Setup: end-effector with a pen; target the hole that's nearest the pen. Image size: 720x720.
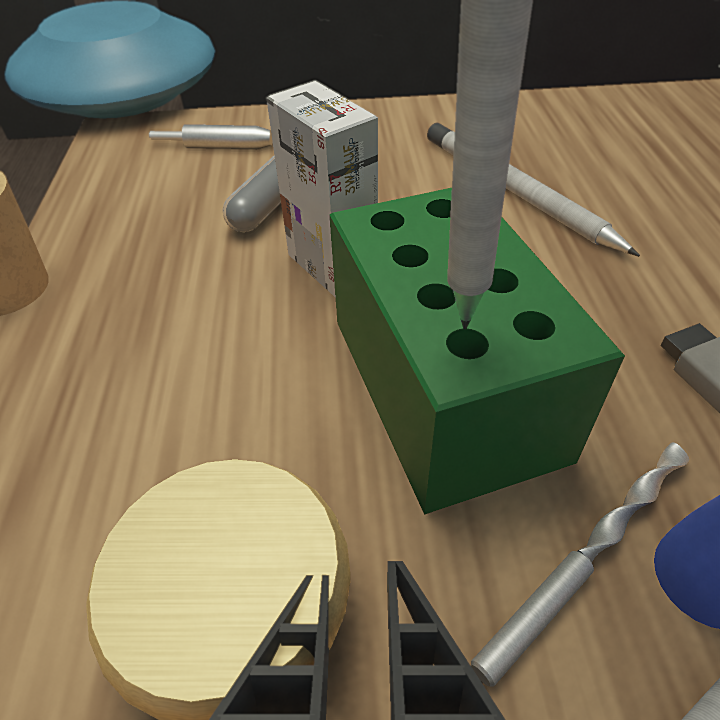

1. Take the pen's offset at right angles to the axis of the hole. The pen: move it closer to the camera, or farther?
Closer

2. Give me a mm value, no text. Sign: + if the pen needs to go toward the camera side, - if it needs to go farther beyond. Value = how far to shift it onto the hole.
3.1

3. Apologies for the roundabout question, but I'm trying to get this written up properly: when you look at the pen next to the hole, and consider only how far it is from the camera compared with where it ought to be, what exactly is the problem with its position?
It's too far from the camera

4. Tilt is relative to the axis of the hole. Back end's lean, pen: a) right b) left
b

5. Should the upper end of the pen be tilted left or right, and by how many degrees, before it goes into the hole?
Right, 2 degrees

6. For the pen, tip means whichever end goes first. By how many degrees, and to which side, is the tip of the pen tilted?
2° to the right

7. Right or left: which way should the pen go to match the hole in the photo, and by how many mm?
Right, 1.1 mm

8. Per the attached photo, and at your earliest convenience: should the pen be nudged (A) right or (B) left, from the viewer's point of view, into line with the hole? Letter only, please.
A

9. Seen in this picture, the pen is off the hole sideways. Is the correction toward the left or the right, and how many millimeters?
Toward the right, 1.1 mm

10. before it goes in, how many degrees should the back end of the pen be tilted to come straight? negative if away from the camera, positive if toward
-8°
